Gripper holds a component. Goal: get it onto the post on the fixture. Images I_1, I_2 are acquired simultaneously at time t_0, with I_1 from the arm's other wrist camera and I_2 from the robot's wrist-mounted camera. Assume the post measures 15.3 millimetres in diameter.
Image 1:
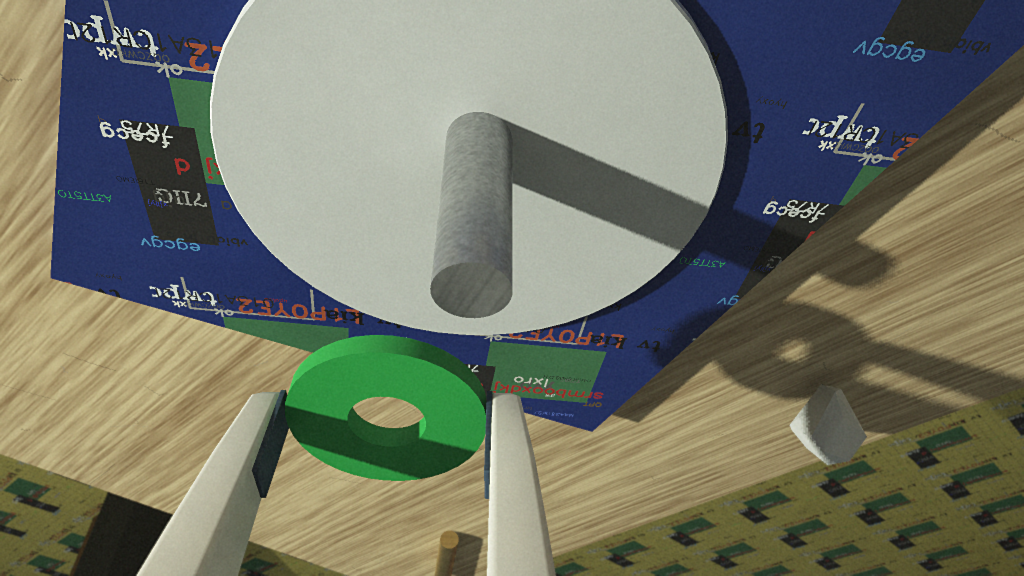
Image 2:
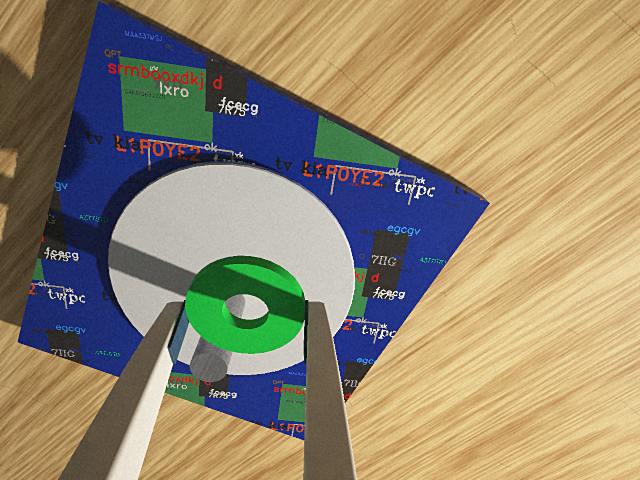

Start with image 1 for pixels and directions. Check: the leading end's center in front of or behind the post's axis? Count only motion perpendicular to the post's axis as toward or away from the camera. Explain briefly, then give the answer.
Image 1: leading end at [389, 403], post at [471, 291]
Image 2: leading end at [247, 302], post at [208, 367]
Let g be the gap along the axis, d the offset away from image 1's camera, and s the offset to the right in image 1
s ≈ -13.9 mm
In image 1 it looks 25.3 mm out along the axis: 0.74 g + 0.67 d + 0.05 s = 25.3
In image 2 it looks -25.2 mm out along the axis: 0.7 g - 0.69 d + 0.15 s = -25.2
Solving: g = 2.5 mm, d = 36.0 mm
Answer: Behind

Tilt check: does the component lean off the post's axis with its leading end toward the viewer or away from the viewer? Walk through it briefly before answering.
If it were straight, the component would be seen about 57° from end-on
It's seen about 50° from end-on
Its rear end leans 57 - 50 = 7° toward the viewer, so its leading end points away from the viewer
Answer: Away
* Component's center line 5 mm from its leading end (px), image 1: [386, 422]
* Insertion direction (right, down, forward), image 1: [0.00, -0.73, 0.68]
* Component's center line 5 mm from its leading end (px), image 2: [245, 312]
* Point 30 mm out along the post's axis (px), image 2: [187, 430]
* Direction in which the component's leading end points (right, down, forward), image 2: [0.00, -0.54, 0.84]
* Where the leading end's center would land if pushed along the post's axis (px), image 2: [248, 298]
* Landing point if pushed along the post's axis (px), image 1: [391, 394]
